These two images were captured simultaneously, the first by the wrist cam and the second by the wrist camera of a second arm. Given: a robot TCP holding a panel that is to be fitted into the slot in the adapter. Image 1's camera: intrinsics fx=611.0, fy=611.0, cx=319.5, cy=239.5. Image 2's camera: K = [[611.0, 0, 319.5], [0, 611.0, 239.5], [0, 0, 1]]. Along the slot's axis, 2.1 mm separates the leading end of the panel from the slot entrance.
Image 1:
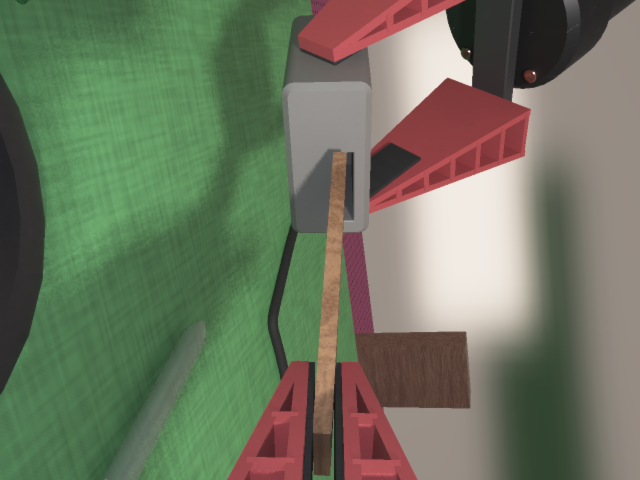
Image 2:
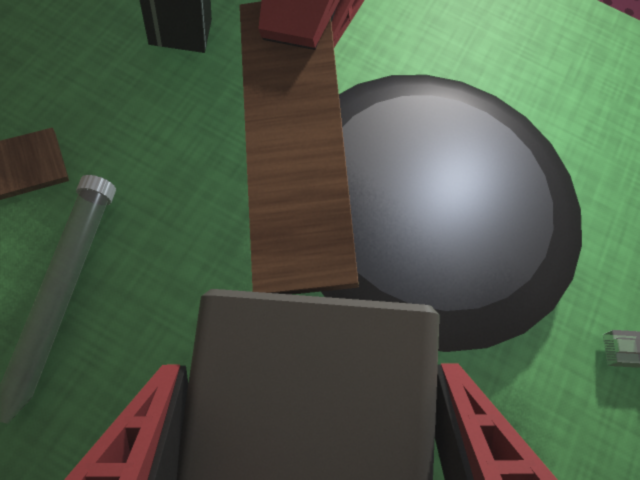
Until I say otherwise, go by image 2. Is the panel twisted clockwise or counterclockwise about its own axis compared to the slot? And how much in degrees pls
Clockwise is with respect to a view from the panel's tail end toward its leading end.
Clockwise, 2 degrees

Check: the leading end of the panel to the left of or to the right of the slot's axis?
Right

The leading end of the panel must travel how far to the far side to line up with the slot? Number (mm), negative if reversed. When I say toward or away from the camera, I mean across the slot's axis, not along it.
-1.3

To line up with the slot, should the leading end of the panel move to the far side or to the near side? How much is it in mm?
Near side, 1.3 mm

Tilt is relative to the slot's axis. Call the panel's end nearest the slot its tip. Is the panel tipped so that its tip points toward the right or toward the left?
Its tip points toward the right.

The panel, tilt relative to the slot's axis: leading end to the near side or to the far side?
Near side

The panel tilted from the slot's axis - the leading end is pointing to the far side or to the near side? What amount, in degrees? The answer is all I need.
Near side, 4 degrees
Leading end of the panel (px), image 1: (339, 182)
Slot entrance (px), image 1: (345, 188)
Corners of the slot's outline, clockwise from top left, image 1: (337, 153), (353, 153), (353, 221), (338, 221)
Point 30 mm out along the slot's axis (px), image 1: (347, 260)
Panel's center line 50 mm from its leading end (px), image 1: (329, 342)
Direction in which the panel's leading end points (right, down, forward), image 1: [0.06, -0.77, 0.64]
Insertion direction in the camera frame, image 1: [0.02, -0.64, 0.77]
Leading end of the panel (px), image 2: (306, 291)
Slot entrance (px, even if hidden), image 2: (286, 298)
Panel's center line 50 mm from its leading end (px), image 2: (290, 87)
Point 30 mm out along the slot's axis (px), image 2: (301, 165)
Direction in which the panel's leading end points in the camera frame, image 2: [0.08, 0.94, -0.32]
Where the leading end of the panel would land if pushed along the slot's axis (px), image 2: (305, 301)
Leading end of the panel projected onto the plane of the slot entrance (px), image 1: (339, 177)

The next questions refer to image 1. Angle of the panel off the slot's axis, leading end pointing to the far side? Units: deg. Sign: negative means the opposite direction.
-10
